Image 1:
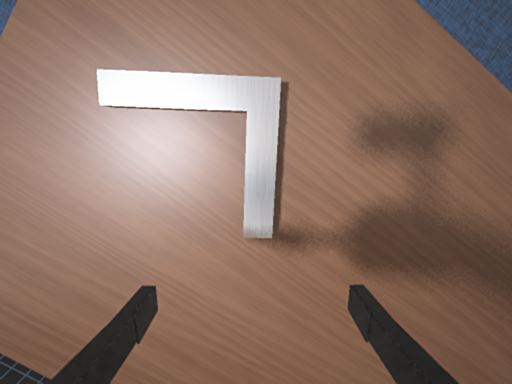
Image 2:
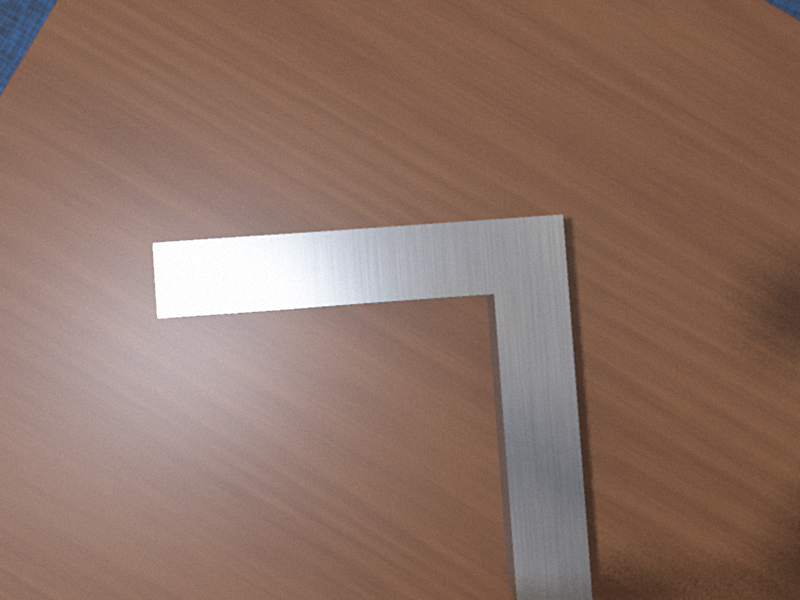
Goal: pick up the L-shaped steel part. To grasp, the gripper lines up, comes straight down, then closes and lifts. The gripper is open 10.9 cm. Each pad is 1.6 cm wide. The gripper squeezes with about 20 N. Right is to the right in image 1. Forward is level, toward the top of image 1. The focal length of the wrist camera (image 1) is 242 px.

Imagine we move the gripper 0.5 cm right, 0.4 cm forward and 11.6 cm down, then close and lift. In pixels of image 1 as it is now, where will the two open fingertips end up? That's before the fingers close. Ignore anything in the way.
(205, 222) and (310, 222)

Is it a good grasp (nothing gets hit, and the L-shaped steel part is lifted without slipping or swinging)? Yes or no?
No
